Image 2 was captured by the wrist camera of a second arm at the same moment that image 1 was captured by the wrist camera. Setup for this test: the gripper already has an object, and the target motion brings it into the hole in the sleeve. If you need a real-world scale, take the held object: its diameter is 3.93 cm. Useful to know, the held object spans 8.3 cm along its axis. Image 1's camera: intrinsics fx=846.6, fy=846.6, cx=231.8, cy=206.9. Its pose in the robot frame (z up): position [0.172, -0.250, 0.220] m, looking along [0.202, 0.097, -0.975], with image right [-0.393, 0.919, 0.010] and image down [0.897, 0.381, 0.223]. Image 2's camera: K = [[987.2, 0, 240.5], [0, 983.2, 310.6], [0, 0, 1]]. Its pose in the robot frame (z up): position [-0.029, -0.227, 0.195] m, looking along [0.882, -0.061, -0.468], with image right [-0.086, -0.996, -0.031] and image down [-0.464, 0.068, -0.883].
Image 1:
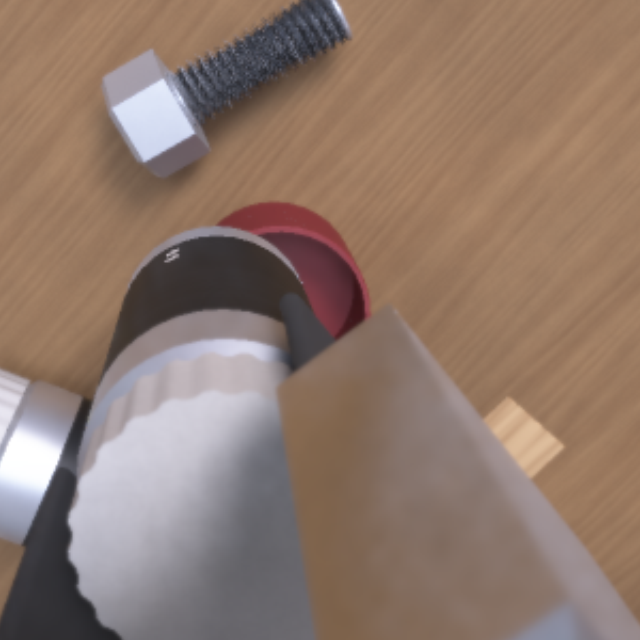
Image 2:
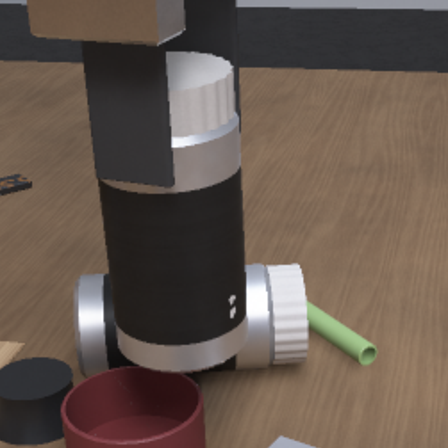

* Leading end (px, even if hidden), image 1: (215, 313)
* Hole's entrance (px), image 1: (279, 315)
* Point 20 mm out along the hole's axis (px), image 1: (285, 347)
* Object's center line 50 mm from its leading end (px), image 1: (220, 416)
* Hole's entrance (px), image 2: (132, 401)
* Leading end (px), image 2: (183, 340)
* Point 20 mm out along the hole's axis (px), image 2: (126, 346)
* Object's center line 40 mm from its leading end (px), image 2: (173, 220)
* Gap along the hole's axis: 21 mm
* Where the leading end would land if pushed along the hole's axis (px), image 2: (187, 400)
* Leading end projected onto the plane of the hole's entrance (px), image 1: (216, 282)

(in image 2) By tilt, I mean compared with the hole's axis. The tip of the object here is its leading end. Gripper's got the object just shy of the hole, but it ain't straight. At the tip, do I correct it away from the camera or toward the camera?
Toward

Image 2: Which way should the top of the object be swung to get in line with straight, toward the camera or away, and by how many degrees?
Away from the camera, 2°

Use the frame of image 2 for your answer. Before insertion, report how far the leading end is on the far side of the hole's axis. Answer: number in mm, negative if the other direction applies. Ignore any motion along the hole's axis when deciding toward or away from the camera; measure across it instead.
-2

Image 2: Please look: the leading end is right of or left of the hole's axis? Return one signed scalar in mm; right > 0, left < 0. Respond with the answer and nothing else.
+17

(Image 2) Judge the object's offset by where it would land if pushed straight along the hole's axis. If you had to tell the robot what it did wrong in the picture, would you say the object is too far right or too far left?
I'd say it's too far right.
